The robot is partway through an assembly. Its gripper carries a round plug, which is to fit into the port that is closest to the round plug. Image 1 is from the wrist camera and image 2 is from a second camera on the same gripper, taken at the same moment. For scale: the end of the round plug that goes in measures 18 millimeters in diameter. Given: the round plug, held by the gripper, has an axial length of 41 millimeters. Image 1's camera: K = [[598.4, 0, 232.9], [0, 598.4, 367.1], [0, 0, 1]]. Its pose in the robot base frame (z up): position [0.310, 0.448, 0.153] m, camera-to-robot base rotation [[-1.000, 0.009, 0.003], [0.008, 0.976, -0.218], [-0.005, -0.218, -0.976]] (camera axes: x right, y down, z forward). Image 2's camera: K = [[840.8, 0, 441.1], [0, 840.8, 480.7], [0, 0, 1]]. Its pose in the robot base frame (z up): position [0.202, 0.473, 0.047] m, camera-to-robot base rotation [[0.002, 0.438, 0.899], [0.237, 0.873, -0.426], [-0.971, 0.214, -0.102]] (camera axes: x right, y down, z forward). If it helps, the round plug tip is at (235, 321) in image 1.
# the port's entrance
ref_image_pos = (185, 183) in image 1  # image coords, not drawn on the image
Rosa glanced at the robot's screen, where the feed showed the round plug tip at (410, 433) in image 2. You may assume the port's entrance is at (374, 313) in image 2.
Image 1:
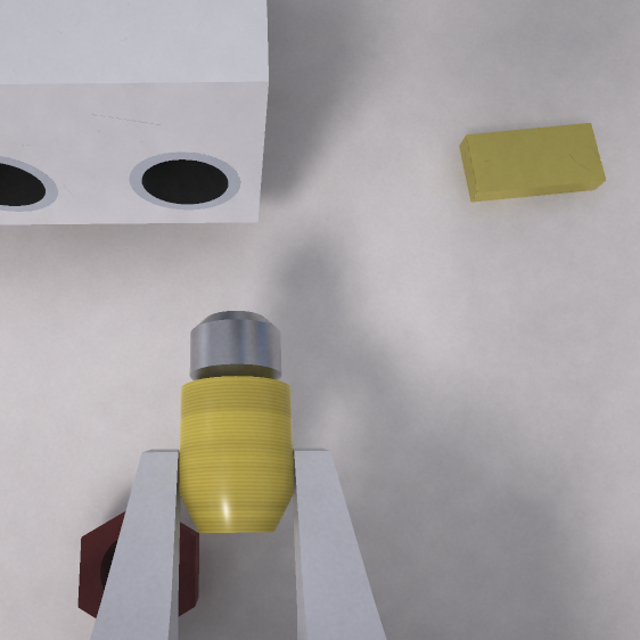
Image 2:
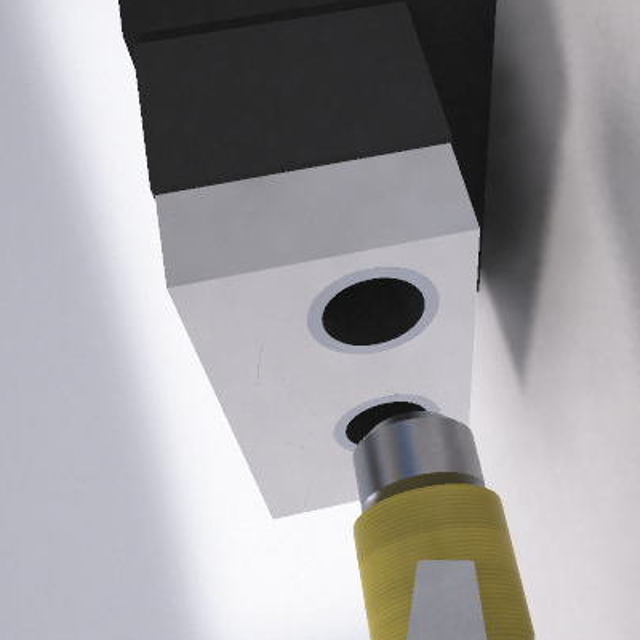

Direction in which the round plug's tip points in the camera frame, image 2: [-0.19, -0.88, 0.43]
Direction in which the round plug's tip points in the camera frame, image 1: [-0.01, -0.96, 0.26]
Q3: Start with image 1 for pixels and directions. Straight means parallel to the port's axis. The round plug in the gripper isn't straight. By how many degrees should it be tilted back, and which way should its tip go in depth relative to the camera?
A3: 2.6°, tip toward the camera
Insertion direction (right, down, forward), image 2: [-0.24, -0.87, 0.43]
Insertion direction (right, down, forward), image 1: [-0.01, -0.98, 0.22]
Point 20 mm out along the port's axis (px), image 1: (184, 272)
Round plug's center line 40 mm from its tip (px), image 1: (236, 528)
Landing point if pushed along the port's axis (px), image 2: (368, 274)
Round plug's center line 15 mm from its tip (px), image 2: (429, 525)
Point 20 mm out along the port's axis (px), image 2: (398, 409)
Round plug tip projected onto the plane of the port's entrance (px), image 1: (234, 182)
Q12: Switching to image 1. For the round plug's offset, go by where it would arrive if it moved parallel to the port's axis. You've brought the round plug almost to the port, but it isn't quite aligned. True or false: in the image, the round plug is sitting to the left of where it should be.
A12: False
